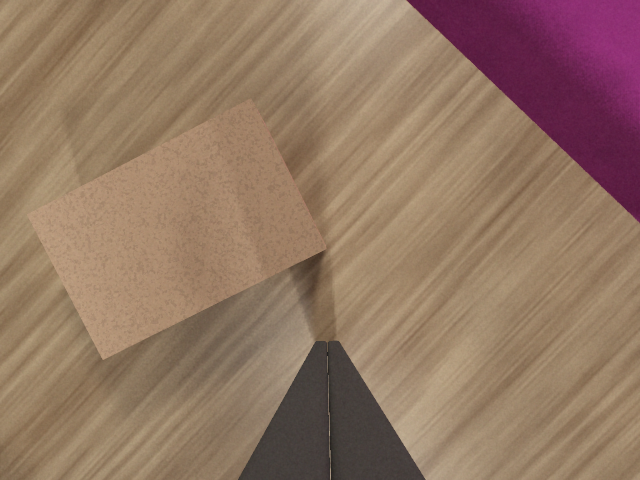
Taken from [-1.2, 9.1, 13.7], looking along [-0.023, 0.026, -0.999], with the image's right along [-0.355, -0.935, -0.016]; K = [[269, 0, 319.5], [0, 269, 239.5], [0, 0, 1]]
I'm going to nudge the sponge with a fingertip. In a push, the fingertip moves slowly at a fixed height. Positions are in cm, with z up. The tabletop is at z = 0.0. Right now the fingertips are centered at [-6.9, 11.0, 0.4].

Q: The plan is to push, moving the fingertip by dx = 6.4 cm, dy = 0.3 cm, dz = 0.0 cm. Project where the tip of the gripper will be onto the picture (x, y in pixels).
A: [275, 234]

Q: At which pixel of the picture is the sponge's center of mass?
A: [192, 231]

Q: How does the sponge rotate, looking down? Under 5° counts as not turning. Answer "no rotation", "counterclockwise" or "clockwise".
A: counterclockwise
